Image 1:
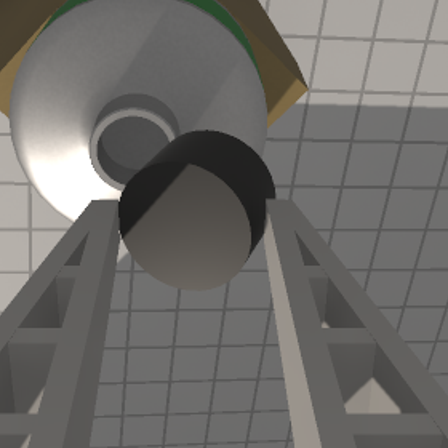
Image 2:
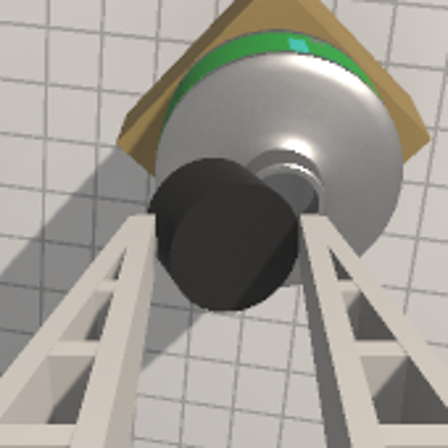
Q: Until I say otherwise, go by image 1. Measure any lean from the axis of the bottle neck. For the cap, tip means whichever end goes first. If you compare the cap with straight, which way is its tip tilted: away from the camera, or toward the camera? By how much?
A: Toward the camera, 3 degrees
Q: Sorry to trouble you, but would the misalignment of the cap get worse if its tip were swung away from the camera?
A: No
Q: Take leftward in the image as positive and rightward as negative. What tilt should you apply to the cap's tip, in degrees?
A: 20°
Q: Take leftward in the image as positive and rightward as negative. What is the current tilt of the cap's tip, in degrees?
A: -20°
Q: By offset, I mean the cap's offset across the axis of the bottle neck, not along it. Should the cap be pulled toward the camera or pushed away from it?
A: pulled
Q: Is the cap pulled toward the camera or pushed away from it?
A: pushed
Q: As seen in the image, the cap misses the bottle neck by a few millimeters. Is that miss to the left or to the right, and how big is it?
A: To the right, 15.2 mm
